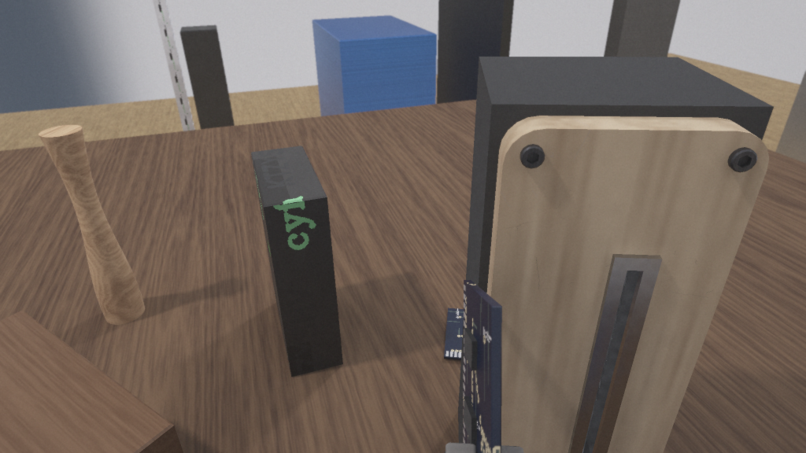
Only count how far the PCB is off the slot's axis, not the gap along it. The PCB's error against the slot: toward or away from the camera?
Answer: Toward

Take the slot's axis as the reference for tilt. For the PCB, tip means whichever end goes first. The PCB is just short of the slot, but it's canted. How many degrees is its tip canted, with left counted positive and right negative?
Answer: +11°

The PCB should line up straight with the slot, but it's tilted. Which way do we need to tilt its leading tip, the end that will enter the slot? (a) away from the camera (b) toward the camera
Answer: b

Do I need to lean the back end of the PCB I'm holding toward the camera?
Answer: No.

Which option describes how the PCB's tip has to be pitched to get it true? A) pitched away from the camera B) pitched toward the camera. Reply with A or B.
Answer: B

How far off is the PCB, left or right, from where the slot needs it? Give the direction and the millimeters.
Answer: 33.9 mm left
